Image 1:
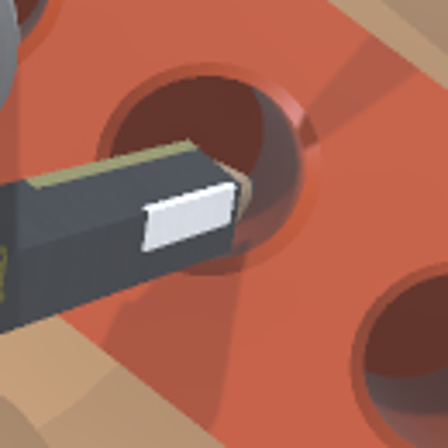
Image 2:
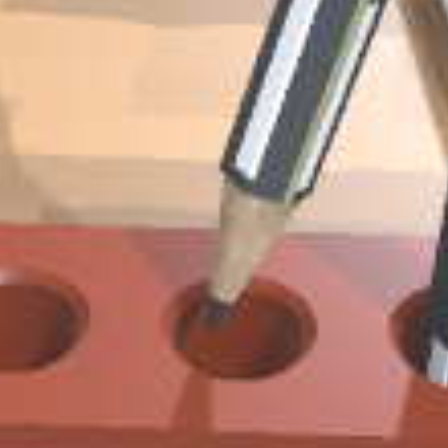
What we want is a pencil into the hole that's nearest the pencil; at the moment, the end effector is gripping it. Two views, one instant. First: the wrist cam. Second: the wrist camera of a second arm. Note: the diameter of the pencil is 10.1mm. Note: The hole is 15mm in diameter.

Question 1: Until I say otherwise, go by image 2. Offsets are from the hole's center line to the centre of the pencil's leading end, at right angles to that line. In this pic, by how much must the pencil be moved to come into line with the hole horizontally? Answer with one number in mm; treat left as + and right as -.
-3 mm
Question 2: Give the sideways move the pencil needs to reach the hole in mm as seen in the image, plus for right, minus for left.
+3 mm
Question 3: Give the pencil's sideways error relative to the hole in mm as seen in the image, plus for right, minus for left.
-3 mm
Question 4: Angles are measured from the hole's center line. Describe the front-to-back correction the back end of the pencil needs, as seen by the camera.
Leaning toward the camera
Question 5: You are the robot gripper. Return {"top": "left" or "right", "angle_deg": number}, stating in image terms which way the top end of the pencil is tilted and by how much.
{"top": "right", "angle_deg": 16}
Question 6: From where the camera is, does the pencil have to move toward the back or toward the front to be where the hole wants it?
back
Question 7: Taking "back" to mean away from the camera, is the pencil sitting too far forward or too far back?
too far forward
